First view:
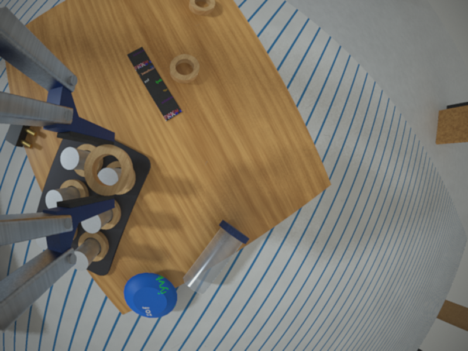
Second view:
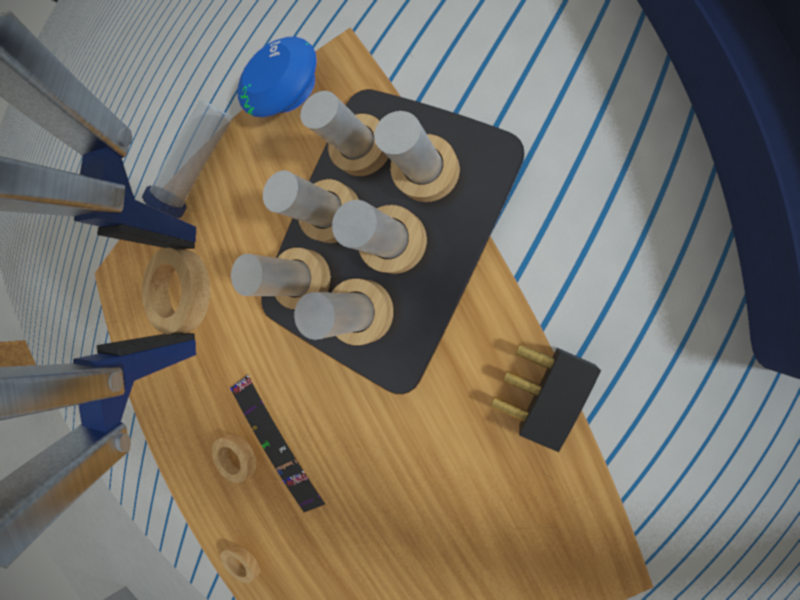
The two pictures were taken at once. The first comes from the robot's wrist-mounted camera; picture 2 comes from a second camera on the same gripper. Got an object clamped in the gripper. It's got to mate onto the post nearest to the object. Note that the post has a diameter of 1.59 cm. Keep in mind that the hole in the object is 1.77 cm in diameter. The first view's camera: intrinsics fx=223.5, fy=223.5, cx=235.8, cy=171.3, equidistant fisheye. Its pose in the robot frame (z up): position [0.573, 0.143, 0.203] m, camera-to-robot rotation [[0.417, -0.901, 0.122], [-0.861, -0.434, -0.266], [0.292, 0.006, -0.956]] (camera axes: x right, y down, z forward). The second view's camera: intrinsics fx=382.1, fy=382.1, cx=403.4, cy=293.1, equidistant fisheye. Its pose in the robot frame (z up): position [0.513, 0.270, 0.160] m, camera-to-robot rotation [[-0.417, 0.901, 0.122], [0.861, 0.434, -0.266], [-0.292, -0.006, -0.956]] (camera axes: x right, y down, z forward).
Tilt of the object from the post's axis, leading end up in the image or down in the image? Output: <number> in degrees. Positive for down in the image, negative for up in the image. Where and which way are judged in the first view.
0
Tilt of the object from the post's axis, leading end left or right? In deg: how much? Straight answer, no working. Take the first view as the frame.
0°
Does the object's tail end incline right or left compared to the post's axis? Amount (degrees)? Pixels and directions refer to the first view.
0°
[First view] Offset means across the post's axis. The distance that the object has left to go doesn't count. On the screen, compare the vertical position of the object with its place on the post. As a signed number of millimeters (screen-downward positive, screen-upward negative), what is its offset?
-6.3 mm
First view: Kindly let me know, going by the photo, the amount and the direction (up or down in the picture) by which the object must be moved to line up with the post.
Down, 6.3 mm
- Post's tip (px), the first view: (107,179)
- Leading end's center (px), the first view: (110,170)
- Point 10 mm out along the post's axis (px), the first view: (103,180)
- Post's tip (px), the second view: (246,274)
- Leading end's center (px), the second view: (183,290)
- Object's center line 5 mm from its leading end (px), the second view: (172,290)
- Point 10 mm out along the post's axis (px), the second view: (228,273)
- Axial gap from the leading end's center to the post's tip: 23.9 mm
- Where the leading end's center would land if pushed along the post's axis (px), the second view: (229,291)
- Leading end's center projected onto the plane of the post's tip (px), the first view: (119,170)
